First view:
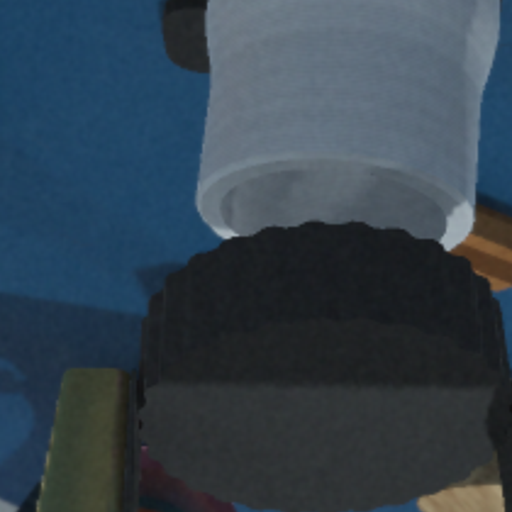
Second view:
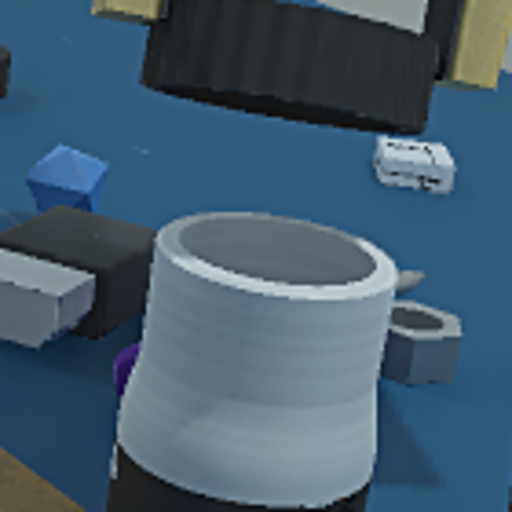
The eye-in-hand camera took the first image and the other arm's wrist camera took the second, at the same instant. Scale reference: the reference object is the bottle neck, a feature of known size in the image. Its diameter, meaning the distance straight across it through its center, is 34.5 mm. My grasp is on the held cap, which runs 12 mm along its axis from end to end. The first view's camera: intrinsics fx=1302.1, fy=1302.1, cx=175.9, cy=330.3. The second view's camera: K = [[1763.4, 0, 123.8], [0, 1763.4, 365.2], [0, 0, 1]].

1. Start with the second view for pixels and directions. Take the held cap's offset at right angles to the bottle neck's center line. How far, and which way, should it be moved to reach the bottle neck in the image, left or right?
2.8 mm right
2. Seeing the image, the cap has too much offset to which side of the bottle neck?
The left
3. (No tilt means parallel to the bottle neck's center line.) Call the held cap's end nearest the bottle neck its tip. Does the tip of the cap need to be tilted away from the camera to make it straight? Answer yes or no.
yes
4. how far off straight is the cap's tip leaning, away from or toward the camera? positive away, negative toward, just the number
-18°
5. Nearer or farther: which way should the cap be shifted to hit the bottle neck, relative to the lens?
Nearer
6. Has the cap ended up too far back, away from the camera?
Yes
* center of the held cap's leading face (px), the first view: (319,336)
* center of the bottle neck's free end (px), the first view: (332,220)
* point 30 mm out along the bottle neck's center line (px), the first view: (310,453)
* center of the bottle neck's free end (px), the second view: (277,250)
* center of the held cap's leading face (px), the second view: (280,109)
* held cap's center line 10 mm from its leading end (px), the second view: (293,38)
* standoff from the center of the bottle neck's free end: 18.3 mm
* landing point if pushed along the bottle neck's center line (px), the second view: (261,231)
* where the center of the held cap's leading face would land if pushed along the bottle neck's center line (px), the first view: (333,191)
